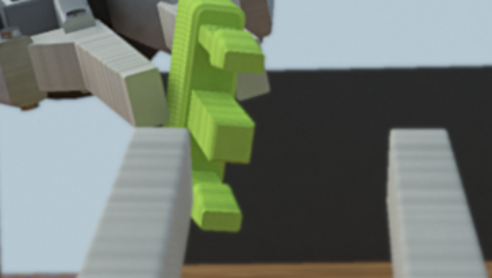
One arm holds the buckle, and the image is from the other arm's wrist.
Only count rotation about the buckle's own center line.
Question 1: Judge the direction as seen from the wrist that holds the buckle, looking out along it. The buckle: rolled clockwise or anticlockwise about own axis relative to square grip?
anticlockwise
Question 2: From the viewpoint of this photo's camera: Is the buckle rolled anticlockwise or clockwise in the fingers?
clockwise
